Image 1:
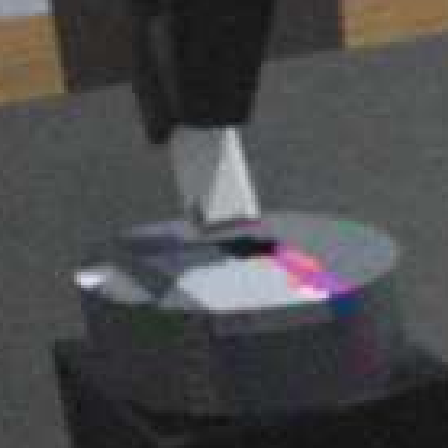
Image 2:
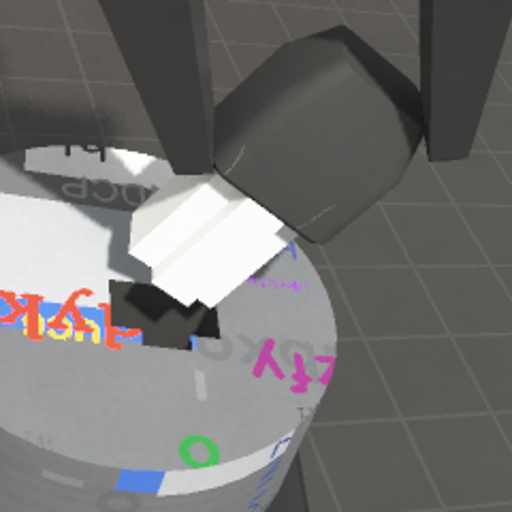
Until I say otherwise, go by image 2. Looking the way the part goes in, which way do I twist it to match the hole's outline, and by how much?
Counterclockwise, 7°
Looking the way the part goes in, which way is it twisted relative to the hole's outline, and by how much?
Clockwise, 7°
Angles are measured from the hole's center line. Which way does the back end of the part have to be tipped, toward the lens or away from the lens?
Toward the lens
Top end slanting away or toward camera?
away
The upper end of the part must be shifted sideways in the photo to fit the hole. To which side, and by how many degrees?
Left, 26°
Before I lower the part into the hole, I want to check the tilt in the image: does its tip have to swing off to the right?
Yes
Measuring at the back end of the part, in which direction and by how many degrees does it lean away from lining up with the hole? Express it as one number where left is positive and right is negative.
-26°
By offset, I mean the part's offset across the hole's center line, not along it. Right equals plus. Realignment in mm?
1.1 mm
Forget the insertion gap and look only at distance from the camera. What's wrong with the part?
Too far from the camera.
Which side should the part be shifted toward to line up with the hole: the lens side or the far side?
the lens side
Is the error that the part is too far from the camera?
Yes
